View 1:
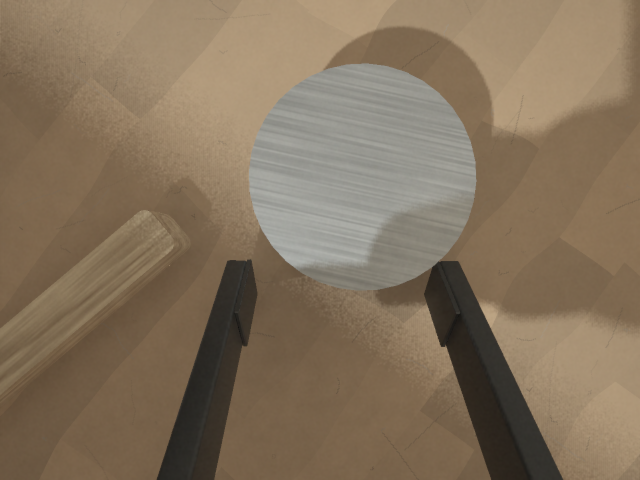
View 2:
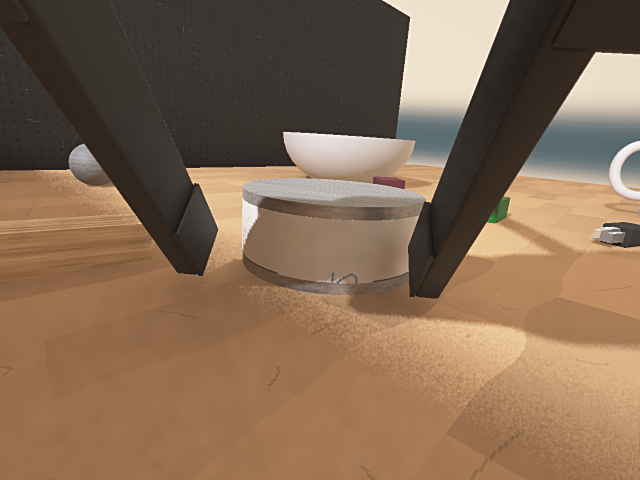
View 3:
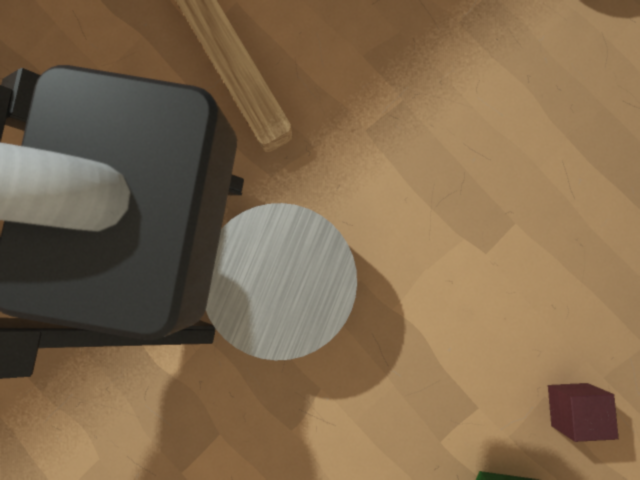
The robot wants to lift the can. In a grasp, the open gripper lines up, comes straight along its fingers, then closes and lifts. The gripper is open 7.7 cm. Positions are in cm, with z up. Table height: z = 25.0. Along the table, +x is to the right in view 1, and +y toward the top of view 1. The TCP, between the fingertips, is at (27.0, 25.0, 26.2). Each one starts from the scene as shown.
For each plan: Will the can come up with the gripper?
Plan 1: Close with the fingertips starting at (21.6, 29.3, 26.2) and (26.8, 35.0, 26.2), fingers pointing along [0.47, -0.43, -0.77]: No
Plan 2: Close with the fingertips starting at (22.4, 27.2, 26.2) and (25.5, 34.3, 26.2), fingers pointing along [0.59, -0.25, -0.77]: No
